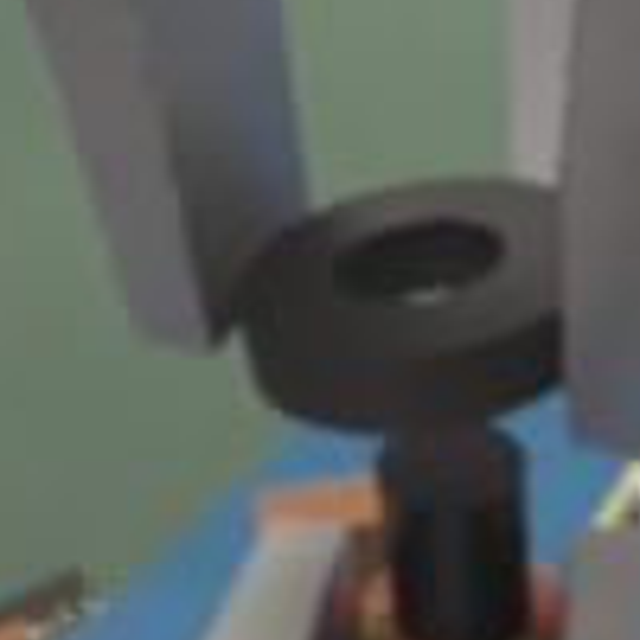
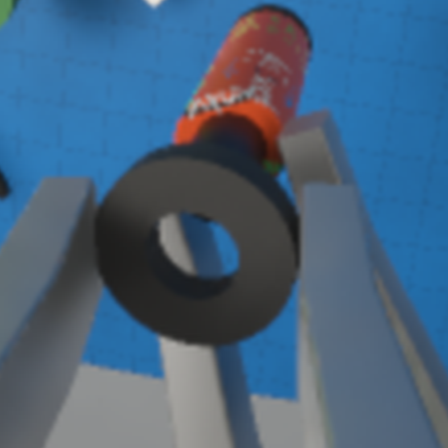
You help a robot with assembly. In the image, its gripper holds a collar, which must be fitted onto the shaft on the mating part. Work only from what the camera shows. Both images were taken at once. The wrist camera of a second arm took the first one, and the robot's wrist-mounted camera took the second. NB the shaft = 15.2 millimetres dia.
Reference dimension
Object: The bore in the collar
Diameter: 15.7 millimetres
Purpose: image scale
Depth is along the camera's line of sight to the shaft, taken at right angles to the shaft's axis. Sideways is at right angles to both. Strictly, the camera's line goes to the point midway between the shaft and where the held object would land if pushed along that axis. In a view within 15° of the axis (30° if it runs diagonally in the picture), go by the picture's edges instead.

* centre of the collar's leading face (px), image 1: [432, 333]
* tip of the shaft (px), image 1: [449, 461]
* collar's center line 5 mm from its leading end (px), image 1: [423, 285]
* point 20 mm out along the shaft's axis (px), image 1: [435, 284]
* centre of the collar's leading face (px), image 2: [204, 236]
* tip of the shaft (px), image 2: [215, 185]
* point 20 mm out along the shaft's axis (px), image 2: [196, 232]
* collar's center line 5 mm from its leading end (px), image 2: [196, 249]
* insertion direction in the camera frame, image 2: [0.06, -0.22, 0.97]
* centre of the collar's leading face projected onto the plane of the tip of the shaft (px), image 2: [218, 197]
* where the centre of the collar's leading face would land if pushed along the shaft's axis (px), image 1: [445, 476]

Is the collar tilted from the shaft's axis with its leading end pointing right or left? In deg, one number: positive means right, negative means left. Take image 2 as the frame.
6

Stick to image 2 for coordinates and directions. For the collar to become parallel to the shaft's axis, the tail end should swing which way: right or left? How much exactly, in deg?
6° right

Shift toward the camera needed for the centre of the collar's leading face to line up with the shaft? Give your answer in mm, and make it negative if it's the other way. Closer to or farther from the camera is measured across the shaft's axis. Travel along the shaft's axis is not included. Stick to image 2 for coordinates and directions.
2

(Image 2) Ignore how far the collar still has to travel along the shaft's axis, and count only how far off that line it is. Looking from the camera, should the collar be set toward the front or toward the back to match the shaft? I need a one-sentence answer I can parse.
It should be set toward the front.

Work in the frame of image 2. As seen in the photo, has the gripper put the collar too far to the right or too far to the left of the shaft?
It has put it too far to the right.

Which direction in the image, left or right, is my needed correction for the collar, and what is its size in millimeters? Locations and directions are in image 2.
Left, 1 mm

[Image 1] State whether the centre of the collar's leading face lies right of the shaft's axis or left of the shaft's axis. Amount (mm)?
1 mm left
